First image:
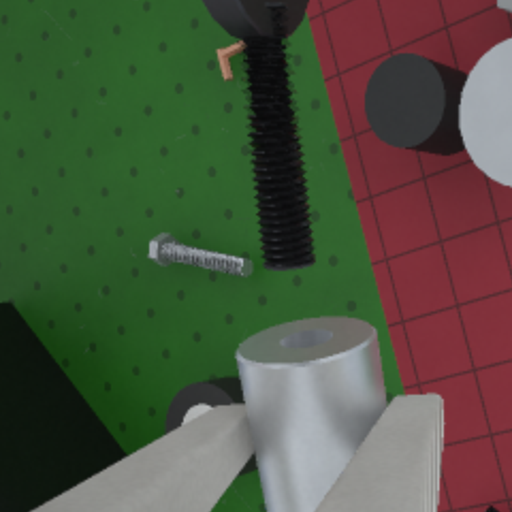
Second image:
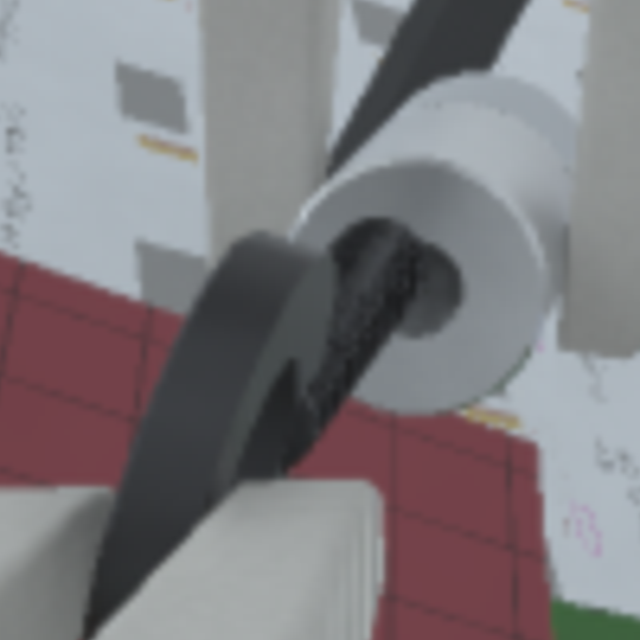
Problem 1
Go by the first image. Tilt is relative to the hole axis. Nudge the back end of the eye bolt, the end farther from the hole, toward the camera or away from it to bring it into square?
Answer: Toward the camera

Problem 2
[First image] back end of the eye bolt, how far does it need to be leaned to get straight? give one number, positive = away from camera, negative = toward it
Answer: -2°

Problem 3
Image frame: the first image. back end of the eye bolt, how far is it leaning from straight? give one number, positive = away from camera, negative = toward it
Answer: +2°

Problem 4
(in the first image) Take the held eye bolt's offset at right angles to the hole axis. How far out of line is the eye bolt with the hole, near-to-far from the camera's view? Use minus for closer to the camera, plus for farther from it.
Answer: -4 mm

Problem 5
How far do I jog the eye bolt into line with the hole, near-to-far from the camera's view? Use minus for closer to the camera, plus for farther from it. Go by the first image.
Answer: +4 mm

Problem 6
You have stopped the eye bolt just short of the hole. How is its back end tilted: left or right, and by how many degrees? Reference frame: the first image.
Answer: Right, 3°

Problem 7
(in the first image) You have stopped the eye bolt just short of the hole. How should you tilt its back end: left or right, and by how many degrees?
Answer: Left, 3°

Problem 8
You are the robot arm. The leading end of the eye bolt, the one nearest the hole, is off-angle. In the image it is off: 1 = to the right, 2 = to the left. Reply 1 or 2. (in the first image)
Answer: 2
